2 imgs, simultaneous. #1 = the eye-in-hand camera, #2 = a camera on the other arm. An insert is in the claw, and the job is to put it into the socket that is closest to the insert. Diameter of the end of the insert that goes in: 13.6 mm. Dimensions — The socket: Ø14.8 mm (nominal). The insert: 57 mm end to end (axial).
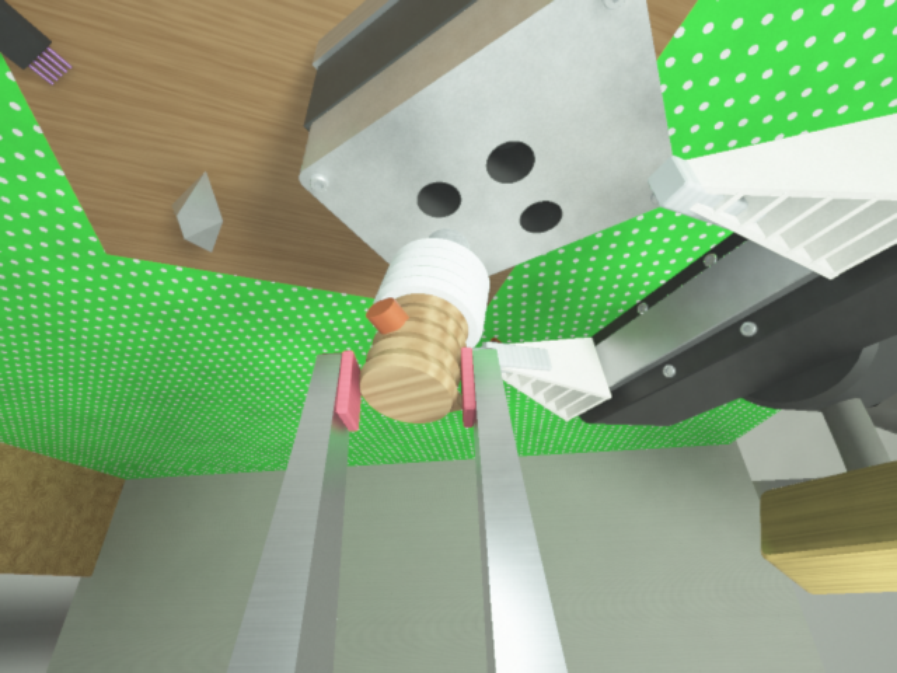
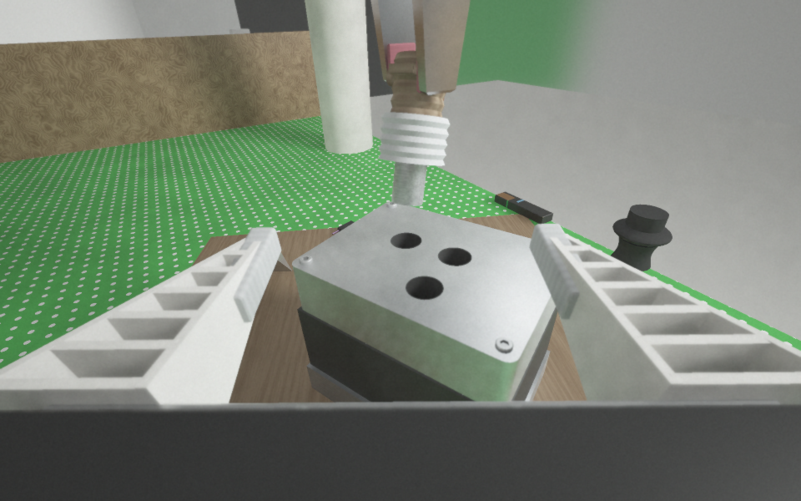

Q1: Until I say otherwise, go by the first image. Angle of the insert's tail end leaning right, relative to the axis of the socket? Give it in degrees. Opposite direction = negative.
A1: -10.6
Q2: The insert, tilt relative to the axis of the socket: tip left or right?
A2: right
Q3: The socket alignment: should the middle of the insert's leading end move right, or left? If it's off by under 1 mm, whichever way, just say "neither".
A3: left
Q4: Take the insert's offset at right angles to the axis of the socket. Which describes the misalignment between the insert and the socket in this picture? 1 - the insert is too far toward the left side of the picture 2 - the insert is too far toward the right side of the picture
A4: 2
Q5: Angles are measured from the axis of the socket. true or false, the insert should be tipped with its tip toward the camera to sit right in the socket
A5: true
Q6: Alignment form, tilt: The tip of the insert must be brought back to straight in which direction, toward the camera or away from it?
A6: The tip must be brought back 13.2° toward the camera.
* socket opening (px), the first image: (439,200)
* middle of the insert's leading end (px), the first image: (448,247)
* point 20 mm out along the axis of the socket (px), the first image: (440,245)
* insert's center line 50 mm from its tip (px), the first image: (412,371)
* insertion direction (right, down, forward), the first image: [-0.02, -0.86, 0.51]
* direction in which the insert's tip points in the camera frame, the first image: [0.17, -0.72, 0.68]
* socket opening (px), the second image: (406,240)
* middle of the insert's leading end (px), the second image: (406,202)
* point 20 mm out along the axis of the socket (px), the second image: (405,201)
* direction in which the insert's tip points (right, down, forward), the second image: [-0.10, 0.95, 0.30]
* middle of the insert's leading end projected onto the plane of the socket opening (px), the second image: (407,243)
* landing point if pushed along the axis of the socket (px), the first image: (446,201)
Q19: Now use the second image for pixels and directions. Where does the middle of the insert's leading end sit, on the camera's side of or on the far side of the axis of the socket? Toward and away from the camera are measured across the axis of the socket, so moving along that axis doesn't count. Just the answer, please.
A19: camera's side
